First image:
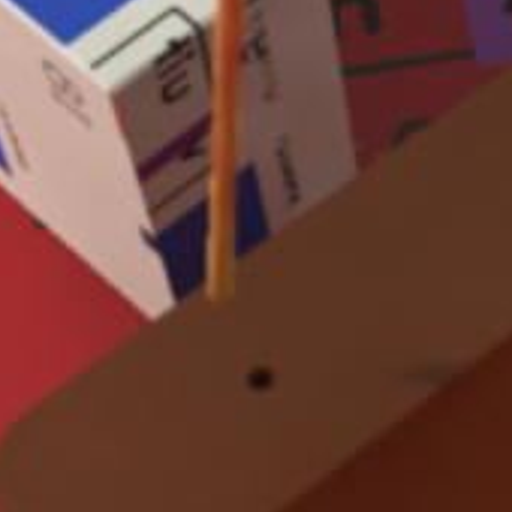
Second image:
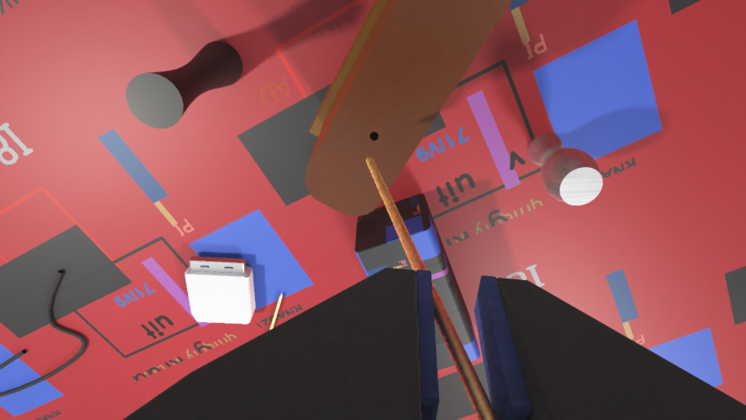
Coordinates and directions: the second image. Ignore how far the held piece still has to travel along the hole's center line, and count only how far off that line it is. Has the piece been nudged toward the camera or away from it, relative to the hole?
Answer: Away from it

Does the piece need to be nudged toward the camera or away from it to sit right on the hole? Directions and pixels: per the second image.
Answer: Toward it

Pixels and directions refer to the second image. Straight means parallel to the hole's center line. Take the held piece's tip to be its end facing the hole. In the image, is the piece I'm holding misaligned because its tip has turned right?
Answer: No

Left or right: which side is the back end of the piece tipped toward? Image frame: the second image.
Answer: Right

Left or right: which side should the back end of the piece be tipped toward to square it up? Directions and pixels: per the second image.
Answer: Left

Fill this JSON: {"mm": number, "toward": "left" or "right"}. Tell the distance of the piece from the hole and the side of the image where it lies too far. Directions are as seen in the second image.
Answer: {"mm": 1.5, "toward": "left"}

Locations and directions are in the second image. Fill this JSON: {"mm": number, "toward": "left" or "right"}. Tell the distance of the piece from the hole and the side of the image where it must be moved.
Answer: {"mm": 1.5, "toward": "right"}

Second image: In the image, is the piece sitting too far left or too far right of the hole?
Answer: Left
